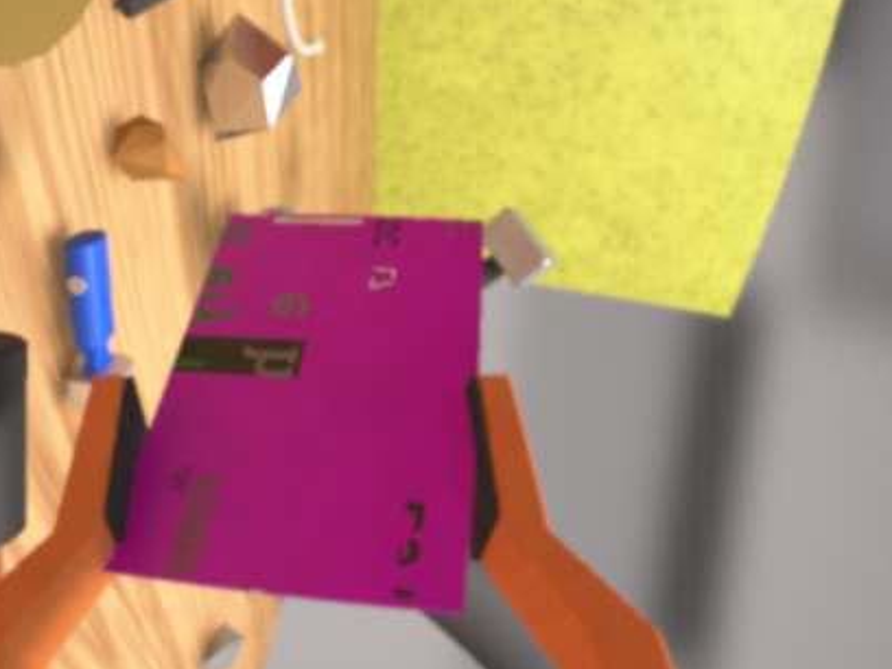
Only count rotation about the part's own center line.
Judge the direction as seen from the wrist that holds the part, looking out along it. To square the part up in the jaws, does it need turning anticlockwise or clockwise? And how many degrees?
clockwise, 7°
